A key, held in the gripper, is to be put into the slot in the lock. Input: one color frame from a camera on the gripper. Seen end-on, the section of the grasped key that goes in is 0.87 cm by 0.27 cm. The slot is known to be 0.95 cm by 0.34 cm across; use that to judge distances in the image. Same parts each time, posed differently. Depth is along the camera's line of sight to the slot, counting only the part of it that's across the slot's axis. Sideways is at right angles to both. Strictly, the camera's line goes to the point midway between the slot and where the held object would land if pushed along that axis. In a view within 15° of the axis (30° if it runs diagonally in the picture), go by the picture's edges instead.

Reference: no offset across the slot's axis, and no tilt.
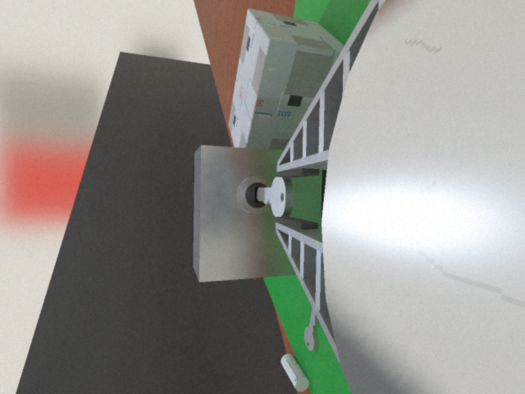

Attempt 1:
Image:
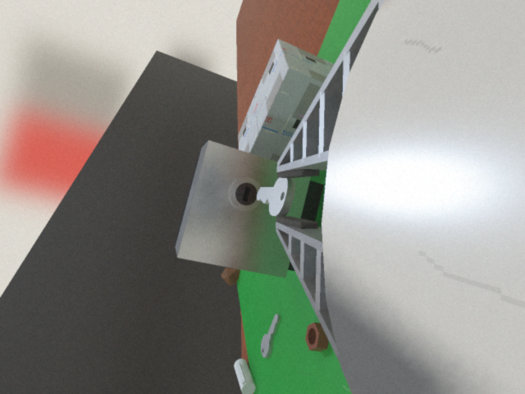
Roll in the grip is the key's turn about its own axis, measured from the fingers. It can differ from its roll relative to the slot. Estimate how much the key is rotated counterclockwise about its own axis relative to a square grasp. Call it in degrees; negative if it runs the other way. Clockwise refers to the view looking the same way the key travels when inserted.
-13.9
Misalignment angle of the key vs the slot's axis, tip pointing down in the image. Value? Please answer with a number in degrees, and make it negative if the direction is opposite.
0.0
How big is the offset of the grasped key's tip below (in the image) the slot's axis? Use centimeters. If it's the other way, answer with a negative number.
0.02
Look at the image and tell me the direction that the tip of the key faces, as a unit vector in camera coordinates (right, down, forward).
[-0.31, -0.03, 0.95]
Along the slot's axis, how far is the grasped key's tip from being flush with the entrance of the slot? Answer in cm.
Hard to tell from nearly end-on: about 1.70 to 3.80 cm. A look from the side would settle it.

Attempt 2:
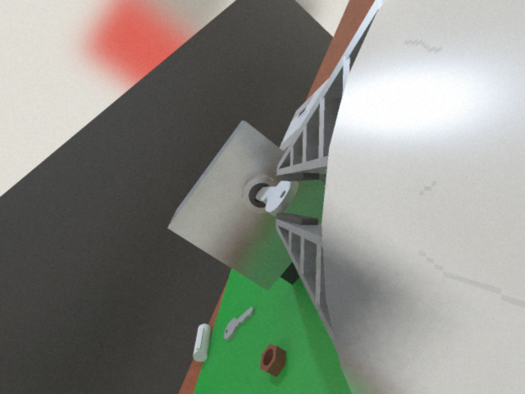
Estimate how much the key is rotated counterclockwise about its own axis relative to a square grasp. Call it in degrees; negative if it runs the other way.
-31.5
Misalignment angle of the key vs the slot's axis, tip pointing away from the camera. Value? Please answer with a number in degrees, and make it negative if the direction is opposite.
7.5
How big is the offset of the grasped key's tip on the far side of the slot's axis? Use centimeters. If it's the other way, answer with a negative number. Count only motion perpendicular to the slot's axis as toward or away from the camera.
-0.18
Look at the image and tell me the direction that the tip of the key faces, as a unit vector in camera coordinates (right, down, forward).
[-0.31, -0.03, 0.95]
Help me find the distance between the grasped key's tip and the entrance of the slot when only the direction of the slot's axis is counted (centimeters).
0.32

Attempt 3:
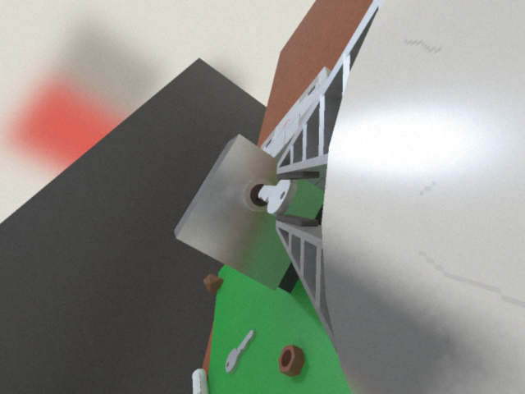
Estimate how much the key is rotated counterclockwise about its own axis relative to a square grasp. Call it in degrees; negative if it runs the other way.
-25.2
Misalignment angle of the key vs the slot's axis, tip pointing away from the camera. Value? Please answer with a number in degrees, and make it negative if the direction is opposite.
1.6
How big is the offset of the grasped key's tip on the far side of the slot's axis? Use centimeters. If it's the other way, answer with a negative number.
-0.73
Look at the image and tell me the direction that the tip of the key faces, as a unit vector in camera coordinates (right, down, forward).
[-0.28, -0.06, 0.96]
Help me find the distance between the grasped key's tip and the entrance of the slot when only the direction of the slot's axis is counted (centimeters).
2.37
